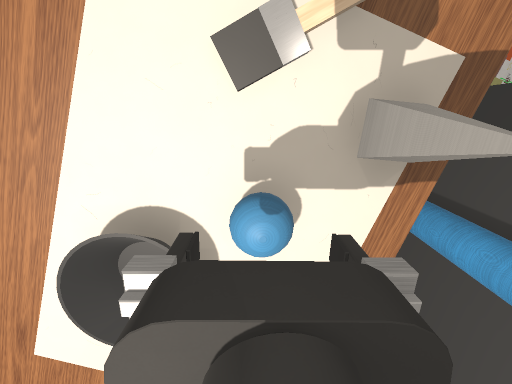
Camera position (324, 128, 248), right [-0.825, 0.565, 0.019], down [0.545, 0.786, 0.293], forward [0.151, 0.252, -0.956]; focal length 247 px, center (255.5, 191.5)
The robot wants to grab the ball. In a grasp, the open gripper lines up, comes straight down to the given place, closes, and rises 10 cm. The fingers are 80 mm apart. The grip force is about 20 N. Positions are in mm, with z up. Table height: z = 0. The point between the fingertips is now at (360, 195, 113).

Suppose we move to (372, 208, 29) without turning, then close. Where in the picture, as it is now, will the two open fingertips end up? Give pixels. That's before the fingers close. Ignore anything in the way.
(215, 217) and (299, 219)

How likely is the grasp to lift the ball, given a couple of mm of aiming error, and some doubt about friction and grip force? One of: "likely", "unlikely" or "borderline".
likely

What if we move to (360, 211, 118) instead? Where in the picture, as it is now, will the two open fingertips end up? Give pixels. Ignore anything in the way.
(214, 269) and (345, 270)

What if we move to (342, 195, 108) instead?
(223, 226) and (353, 228)

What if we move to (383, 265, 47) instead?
(239, 277) and (323, 277)

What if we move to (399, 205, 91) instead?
(171, 267) and (281, 268)
